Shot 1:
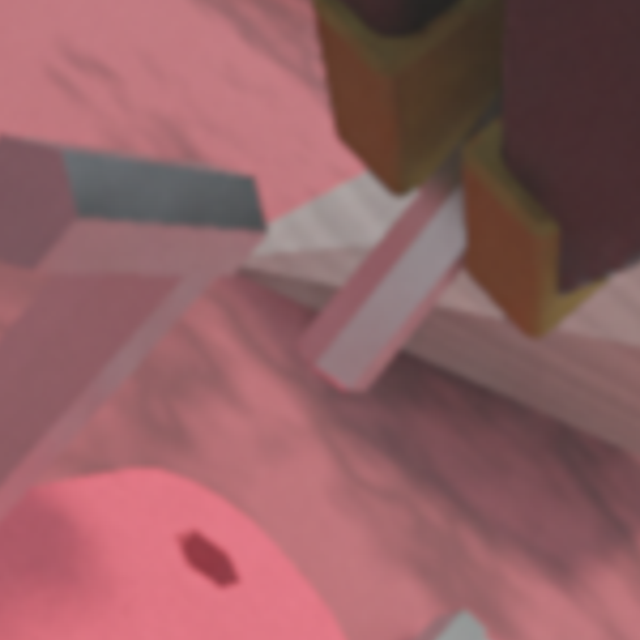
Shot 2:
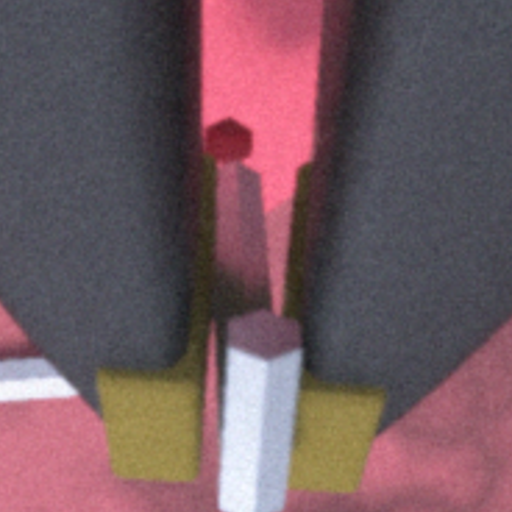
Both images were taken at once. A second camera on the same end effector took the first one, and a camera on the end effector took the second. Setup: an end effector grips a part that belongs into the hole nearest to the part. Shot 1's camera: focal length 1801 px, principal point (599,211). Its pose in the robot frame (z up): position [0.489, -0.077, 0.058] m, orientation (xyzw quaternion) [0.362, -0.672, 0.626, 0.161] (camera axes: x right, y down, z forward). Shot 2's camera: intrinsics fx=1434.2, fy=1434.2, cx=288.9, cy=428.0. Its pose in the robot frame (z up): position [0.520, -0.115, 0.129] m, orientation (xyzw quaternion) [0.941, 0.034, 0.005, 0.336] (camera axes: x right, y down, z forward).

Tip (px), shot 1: (328,370)
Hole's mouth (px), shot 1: (208,558)
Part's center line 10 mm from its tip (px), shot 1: (434,239)
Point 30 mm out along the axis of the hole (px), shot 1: (524,212)
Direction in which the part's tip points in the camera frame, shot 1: [-0.63, 0.77, 0.07]
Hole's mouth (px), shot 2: (228,142)
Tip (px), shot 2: (234,183)
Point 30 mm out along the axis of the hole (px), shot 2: (210,326)
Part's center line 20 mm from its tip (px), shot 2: (244,338)
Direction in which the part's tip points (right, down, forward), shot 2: [-0.07, -0.69, 0.72]
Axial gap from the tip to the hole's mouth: 16 mm
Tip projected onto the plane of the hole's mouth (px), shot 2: (241,96)
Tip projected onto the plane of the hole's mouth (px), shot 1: (158,557)

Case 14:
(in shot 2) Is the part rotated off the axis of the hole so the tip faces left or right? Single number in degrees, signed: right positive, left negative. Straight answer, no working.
-5.0

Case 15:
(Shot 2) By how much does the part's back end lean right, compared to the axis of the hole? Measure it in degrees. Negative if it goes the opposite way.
5.0

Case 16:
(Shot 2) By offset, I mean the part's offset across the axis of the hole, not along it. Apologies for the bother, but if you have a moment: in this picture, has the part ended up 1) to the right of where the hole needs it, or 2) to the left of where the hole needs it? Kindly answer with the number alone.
1

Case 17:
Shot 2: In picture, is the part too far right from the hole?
Yes

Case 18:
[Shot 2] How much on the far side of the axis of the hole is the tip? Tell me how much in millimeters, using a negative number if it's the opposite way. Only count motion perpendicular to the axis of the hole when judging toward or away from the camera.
-5

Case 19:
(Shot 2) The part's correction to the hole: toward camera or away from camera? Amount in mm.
Away from camera, 5 mm.

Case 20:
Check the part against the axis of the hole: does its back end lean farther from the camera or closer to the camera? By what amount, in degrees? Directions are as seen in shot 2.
4.3° farther

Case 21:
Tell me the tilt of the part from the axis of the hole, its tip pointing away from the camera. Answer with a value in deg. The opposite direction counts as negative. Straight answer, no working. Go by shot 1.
-5.6

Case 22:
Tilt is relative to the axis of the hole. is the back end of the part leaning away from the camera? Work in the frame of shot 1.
yes
